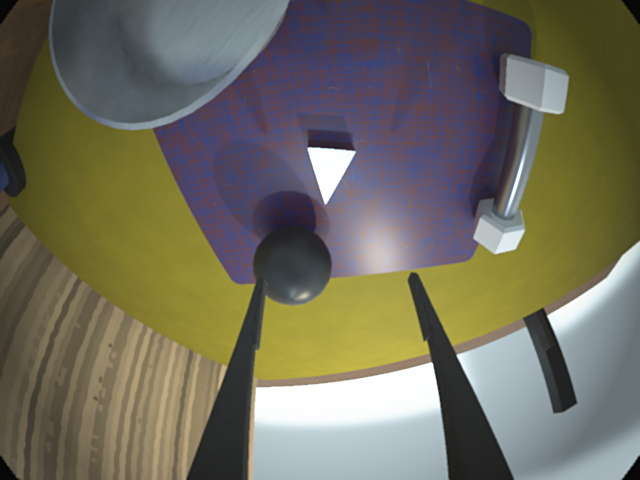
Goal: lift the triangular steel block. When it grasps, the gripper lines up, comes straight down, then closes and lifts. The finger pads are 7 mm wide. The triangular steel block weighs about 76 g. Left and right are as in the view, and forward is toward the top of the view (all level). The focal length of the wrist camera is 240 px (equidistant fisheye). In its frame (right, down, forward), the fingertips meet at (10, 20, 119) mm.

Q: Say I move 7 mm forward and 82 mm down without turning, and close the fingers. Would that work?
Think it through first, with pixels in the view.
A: Open fingertips: (280, 182) and (379, 181)
Their height above the table: 4 mm
Way in: clear.
The fingers overlap it by 10 mm from their tips.
Width at the pads: 11 mm
Once gripped, the pads press on it about 20° from head-on.
Weight: about 76 g
Center of mass: (329, 164), 15 mm horizontally from the middle of where it's gripped
The pads can hold that.
Answer: Yes.
